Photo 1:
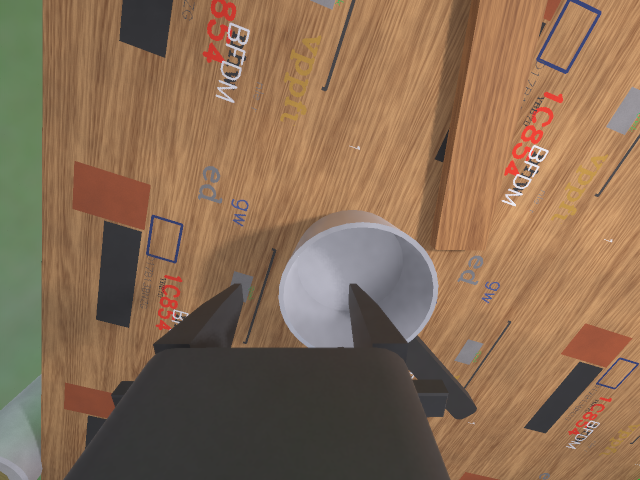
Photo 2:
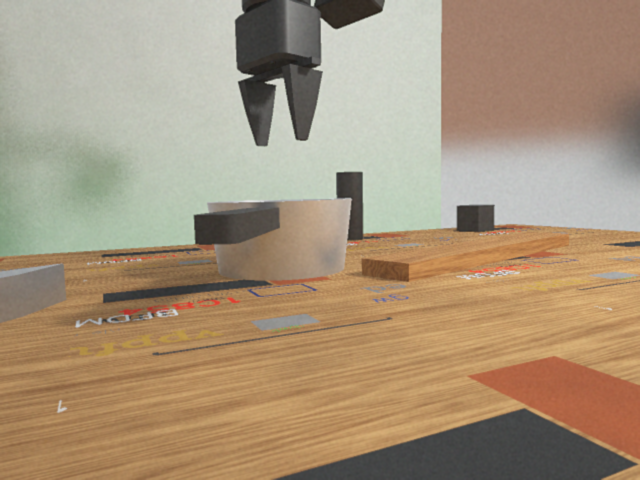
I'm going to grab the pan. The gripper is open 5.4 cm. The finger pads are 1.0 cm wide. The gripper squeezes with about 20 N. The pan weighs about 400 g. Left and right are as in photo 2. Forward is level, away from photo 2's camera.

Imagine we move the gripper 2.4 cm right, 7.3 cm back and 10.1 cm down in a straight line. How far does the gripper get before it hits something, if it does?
About 10.0 cm
